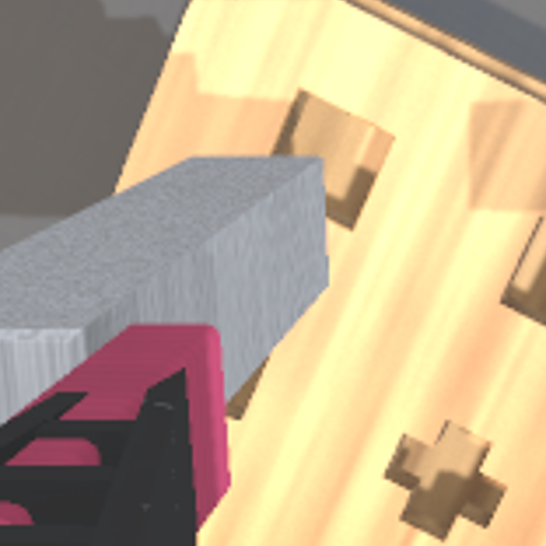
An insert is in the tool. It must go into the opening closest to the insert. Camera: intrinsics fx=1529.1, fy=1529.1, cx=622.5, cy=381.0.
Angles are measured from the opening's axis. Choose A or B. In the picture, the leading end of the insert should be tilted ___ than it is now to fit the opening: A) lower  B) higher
A
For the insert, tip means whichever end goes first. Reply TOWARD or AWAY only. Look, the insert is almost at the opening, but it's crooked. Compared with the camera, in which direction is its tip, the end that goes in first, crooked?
AWAY
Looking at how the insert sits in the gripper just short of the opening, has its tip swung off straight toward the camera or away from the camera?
Its tip has swung 4.8° away from the camera.
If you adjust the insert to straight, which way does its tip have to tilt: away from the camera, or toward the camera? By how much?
Toward the camera, 4.8 degrees
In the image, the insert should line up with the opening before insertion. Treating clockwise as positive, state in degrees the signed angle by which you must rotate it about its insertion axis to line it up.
+25.8°
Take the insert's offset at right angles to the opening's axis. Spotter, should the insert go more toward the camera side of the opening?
No
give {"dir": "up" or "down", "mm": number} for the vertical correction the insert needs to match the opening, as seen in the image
{"dir": "up", "mm": 5}
